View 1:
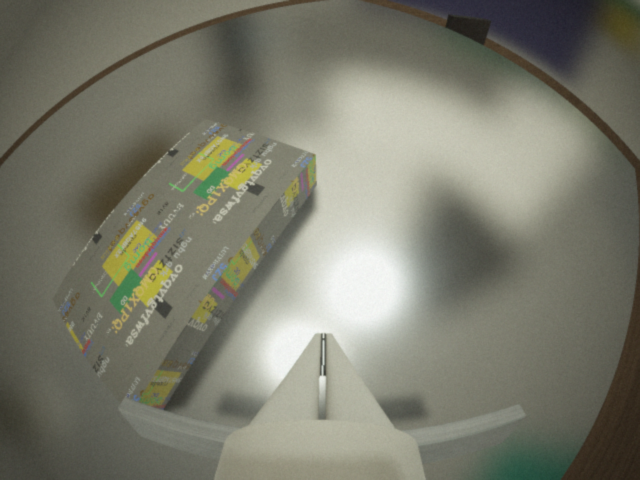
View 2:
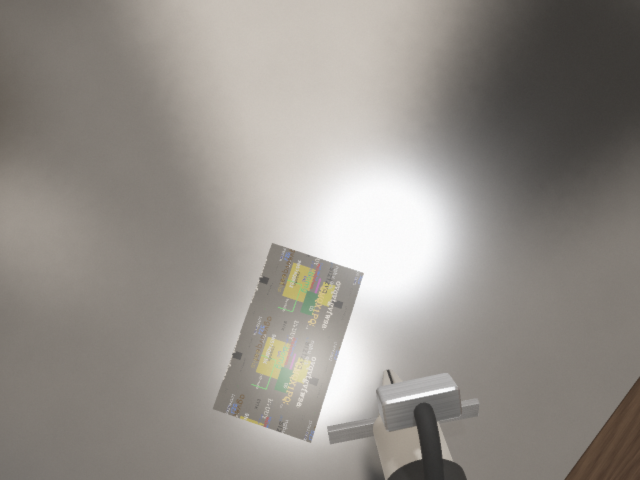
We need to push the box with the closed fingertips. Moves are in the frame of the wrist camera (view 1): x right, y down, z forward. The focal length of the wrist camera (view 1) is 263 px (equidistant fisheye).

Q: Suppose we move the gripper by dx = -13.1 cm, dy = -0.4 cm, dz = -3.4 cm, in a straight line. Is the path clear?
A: No

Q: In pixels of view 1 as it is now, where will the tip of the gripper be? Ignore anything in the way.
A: (57, 318)

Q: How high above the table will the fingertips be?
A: 4.1 cm

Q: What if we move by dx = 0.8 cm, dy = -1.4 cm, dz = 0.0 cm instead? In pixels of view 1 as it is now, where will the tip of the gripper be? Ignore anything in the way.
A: (341, 305)
